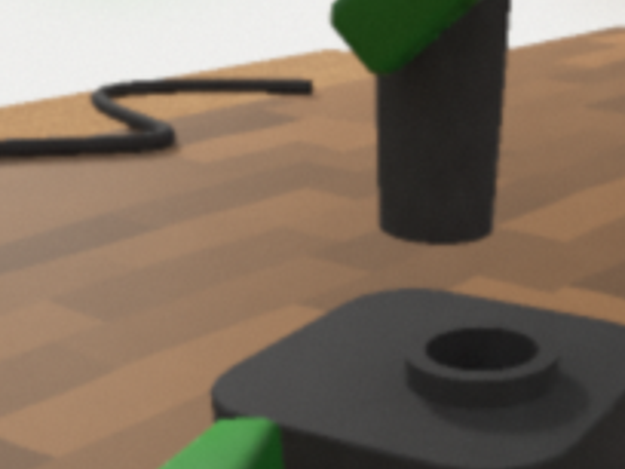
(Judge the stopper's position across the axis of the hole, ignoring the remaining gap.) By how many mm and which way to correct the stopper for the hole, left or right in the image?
5.4 mm right

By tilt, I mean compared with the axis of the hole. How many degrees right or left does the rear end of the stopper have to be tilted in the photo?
3° left.

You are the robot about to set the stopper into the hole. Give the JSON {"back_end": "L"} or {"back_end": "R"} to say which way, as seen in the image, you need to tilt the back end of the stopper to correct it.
{"back_end": "L"}

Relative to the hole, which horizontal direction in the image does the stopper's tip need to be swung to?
Right

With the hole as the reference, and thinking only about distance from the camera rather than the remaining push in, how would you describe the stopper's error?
Closer to the camera than the target
